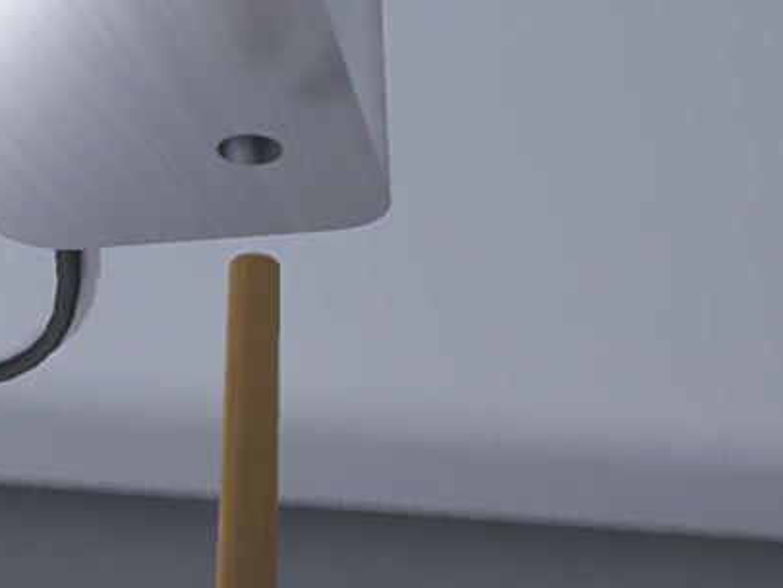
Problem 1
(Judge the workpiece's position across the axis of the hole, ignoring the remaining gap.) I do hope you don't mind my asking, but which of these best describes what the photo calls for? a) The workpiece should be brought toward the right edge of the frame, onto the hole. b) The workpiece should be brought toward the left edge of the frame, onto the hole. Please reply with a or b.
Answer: b

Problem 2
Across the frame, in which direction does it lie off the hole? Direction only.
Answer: right

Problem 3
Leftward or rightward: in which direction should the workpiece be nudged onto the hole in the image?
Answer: Leftward
